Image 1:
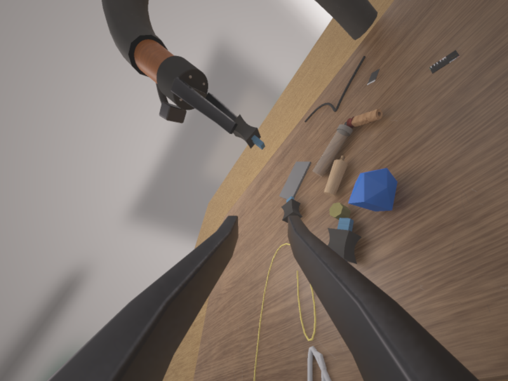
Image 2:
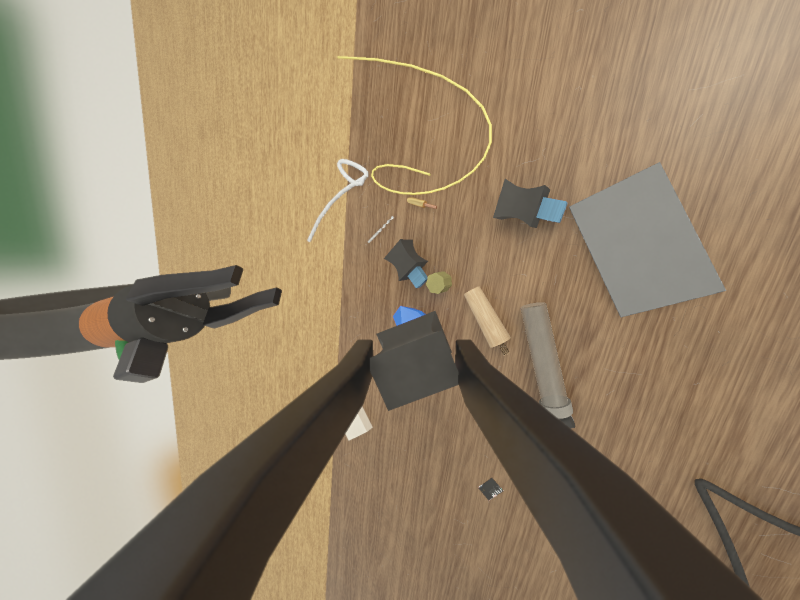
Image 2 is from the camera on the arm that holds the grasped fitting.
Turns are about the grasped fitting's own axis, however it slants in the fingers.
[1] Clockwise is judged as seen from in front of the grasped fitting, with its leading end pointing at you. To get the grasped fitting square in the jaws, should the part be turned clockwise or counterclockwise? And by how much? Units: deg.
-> Counterclockwise, 22 deg
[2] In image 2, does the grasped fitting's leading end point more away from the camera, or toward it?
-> Away
